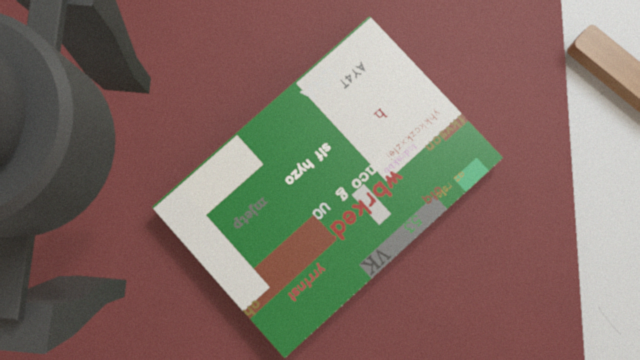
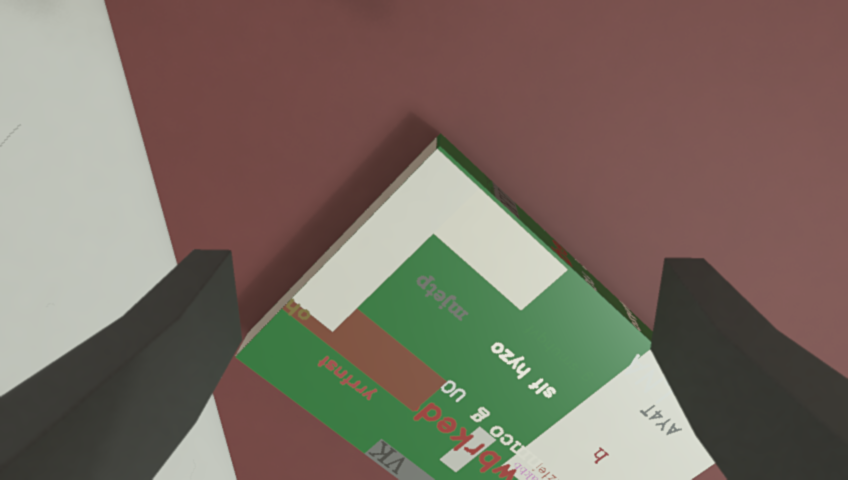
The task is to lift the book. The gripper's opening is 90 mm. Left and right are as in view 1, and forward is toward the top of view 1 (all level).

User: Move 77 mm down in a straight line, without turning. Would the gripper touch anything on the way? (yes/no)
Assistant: no
